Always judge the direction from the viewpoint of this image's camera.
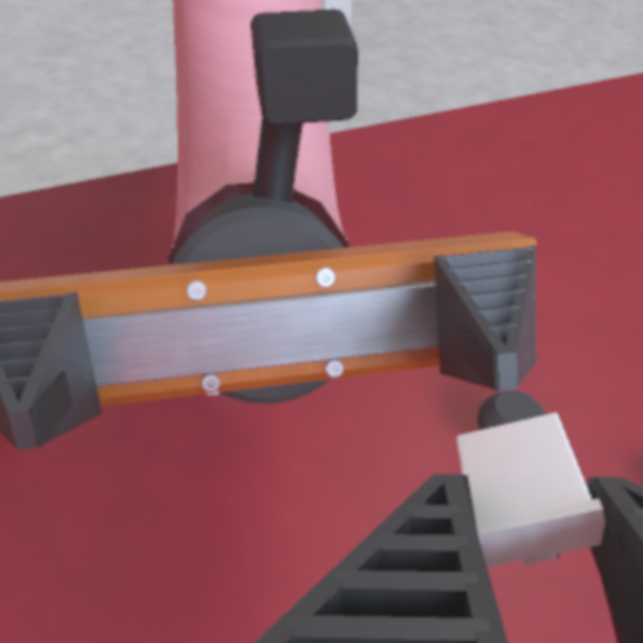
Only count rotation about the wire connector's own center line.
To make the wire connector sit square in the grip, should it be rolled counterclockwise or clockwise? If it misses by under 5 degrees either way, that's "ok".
Clockwise
